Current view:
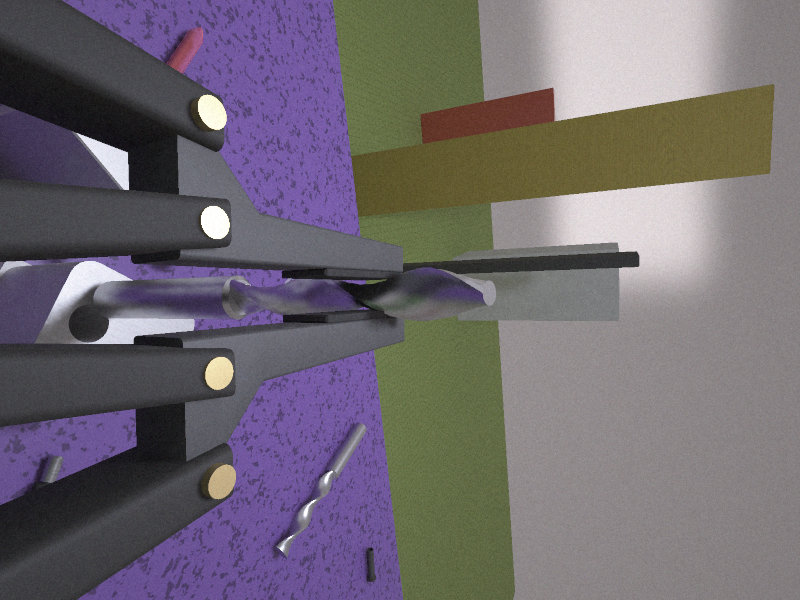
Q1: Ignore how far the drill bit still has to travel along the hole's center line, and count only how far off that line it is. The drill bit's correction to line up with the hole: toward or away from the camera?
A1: Toward
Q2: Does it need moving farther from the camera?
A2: No.
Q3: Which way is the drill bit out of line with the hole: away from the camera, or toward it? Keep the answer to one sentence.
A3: It is out of line away from the camera.
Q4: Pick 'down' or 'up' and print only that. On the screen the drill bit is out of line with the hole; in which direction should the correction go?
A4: down
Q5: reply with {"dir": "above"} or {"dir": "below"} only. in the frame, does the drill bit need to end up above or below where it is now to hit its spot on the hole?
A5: {"dir": "below"}
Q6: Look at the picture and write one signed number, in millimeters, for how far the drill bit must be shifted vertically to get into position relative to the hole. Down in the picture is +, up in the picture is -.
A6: +7.8 mm
